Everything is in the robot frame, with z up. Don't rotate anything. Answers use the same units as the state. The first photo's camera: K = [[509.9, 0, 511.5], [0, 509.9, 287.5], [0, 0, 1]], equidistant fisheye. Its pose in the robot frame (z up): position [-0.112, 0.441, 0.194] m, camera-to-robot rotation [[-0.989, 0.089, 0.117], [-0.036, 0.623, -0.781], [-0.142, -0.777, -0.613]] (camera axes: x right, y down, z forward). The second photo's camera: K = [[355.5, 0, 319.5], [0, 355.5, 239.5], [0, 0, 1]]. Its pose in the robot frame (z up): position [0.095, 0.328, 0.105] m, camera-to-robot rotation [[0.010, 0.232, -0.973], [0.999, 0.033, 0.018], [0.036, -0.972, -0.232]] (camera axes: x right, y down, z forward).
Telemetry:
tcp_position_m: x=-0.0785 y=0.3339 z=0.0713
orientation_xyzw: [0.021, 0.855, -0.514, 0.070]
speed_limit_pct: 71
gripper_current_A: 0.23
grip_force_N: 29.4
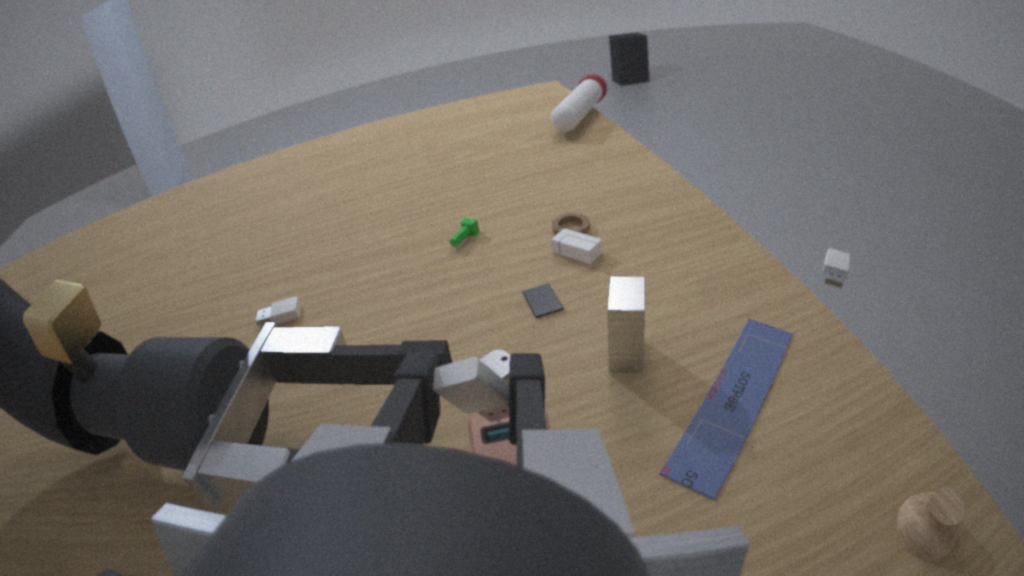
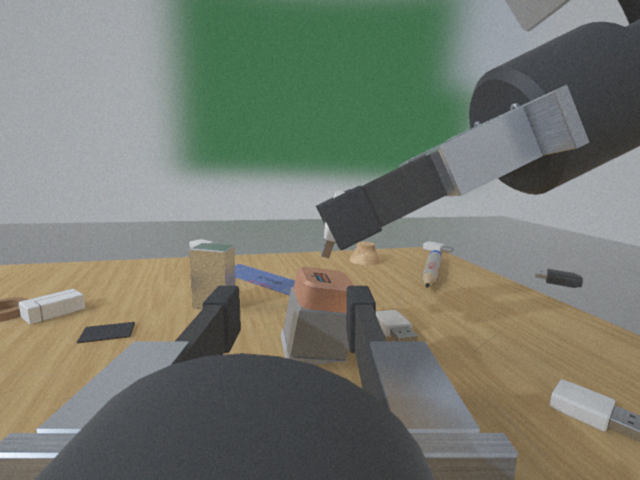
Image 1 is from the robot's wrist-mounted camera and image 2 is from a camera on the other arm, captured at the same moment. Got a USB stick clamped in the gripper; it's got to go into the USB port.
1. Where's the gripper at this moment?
x=-0.0785 y=0.3339 z=0.0713
